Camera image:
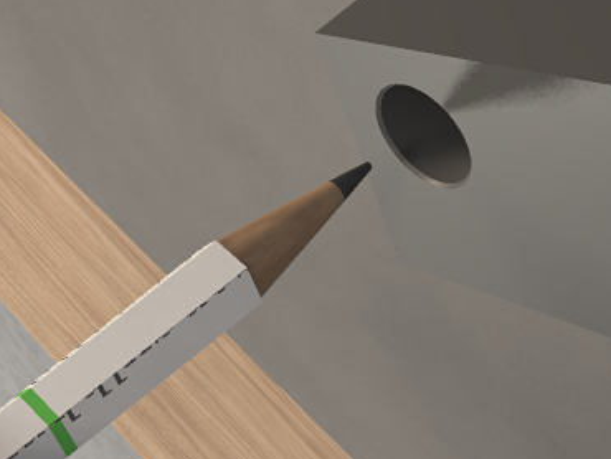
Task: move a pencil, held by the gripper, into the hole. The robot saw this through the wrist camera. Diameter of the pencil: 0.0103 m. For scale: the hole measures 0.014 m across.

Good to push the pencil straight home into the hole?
Not yet. Move the pencil 1.4 mm down in the image. Then guide it straight in.
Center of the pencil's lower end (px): [369, 165]
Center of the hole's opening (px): [422, 137]
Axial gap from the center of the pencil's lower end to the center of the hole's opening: 7.5 mm
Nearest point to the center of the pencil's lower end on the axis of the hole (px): [373, 176]
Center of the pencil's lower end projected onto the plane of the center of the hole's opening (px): [418, 125]
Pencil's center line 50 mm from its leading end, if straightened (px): [40, 431]
